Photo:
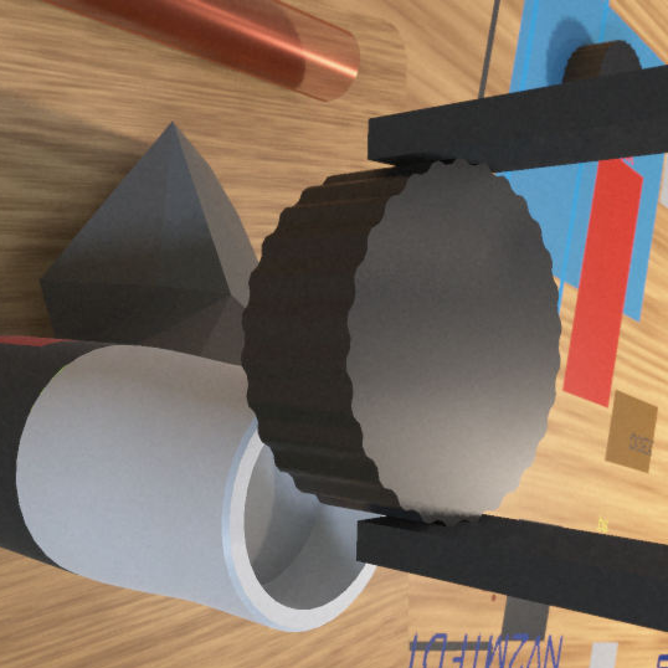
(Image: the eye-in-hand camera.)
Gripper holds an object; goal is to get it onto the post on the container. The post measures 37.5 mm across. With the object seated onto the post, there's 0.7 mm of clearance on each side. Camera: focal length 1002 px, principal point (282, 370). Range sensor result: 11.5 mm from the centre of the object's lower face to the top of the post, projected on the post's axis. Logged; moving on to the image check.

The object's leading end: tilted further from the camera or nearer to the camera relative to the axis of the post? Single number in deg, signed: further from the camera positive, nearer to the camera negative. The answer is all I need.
1
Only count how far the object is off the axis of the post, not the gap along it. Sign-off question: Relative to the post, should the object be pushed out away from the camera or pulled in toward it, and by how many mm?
Out away from the camera, 9.1 mm
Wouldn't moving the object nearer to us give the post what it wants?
No
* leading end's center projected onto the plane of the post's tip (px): (299, 337)
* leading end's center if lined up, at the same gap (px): (382, 517)
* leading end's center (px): (363, 341)
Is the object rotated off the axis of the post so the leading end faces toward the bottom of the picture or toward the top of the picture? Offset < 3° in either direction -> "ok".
ok
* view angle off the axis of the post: 49°
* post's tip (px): (320, 504)
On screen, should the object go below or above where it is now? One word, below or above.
below
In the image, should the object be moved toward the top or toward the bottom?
Bottom
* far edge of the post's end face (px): (394, 507)
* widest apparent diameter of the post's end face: 250 px
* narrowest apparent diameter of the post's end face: 161 px
